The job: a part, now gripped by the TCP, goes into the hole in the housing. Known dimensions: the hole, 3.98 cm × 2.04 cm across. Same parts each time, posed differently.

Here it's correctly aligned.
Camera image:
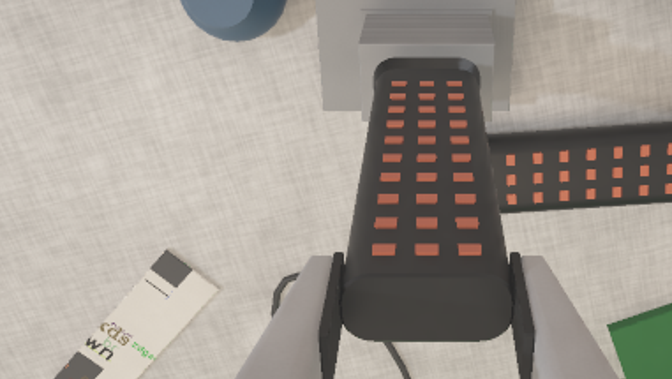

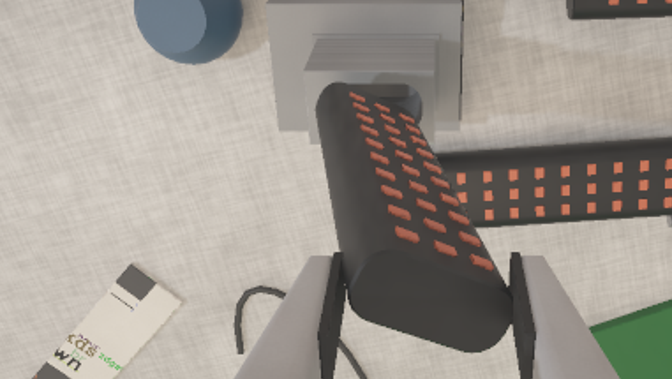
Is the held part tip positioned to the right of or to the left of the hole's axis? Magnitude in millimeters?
Left, 1.2 mm
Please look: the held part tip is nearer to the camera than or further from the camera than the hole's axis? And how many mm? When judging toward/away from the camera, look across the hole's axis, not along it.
Nearer, 2.8 mm
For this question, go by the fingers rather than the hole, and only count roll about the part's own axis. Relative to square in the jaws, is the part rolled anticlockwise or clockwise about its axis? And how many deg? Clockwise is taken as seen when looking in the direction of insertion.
Clockwise, 26°
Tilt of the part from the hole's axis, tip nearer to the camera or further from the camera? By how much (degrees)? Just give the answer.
Further, 6°
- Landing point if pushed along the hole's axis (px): [368, 101]

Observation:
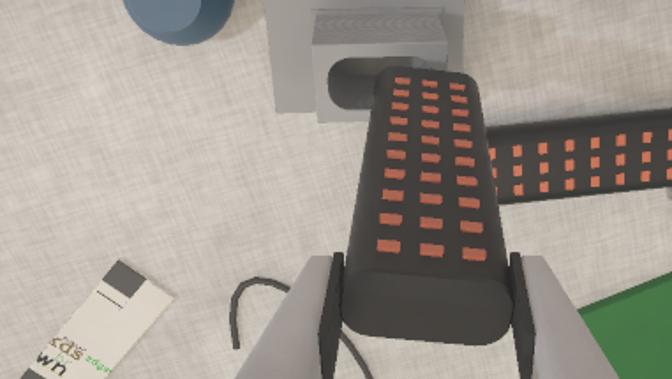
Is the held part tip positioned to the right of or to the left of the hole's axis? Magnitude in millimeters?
Right, 15.9 mm
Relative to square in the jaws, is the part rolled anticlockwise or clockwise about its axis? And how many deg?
Clockwise, 6°
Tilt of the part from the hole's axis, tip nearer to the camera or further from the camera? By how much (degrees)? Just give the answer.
Further, 1°
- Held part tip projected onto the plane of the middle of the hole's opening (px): [424, 81]

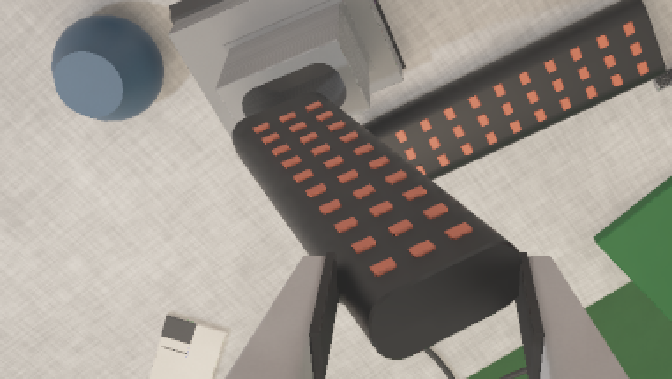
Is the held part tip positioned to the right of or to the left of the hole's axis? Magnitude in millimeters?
Left, 2.3 mm
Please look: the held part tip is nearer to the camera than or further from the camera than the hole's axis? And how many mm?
Further, 1.8 mm
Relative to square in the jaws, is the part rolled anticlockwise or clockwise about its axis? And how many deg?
Anticlockwise, 16°
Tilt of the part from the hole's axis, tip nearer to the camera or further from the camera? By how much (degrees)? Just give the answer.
Further, 13°
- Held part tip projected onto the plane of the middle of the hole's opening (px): [287, 103]

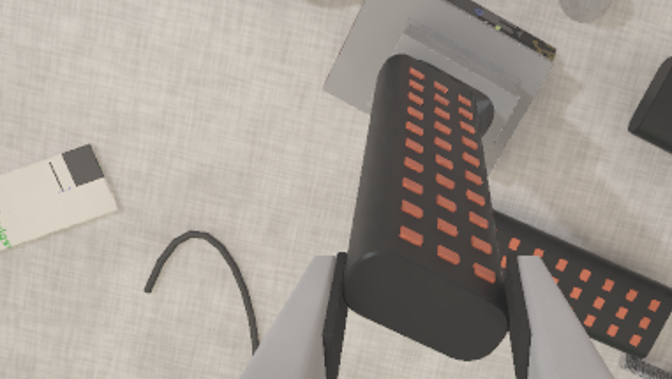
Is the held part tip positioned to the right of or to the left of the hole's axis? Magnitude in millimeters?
Left, 5.6 mm
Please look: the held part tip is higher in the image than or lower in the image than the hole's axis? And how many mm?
Higher, 4.8 mm
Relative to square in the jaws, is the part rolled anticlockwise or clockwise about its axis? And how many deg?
Clockwise, 30°
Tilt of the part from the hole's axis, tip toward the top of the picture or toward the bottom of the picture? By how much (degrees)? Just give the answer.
Up, 11°
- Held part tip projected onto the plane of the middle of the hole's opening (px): [427, 89]

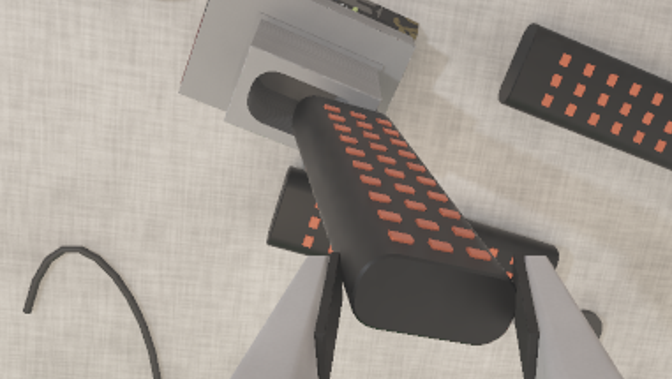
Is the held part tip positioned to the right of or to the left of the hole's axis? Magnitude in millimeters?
Right, 14.8 mm
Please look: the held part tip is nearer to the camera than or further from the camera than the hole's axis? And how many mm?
Further, 4.1 mm
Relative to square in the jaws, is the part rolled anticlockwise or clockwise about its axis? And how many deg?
Clockwise, 19°
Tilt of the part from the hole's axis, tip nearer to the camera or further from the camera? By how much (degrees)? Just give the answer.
Further, 4°
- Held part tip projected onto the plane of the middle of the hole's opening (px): [343, 124]
